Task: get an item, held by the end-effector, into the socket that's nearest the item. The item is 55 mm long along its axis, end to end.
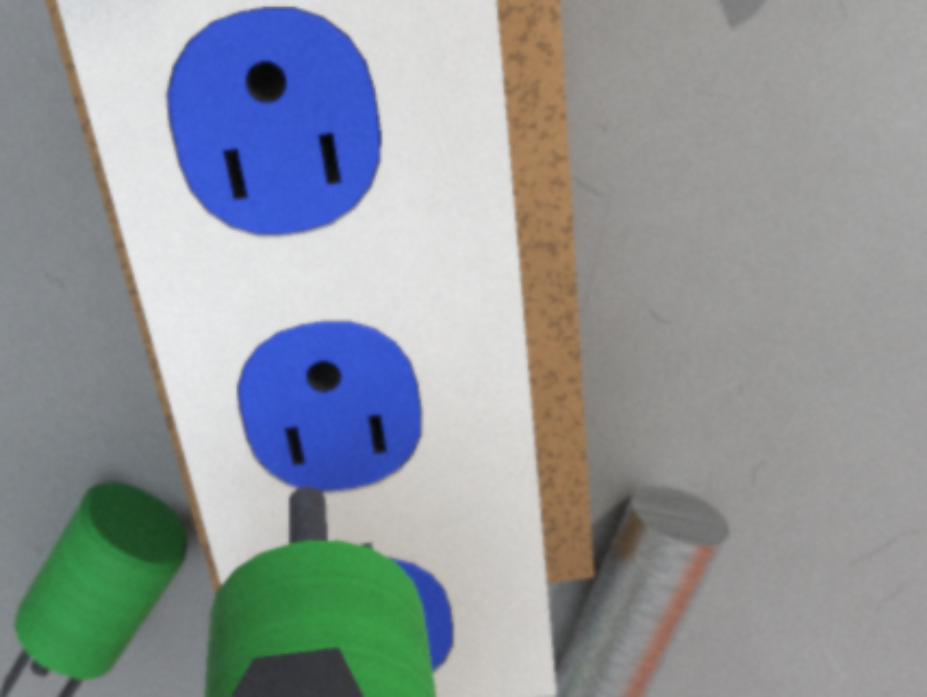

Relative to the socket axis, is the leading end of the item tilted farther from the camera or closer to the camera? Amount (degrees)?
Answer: 0 degrees
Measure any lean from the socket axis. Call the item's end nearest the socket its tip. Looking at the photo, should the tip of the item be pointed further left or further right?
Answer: It should be pointed further right.
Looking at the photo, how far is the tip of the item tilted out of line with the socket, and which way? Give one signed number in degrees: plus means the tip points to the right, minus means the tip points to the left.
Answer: -2°
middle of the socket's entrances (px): [330, 411]
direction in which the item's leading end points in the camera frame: [-0.04, -0.59, 0.80]
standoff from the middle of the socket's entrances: 32 mm
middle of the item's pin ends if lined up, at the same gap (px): [329, 535]
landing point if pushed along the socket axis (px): [318, 412]
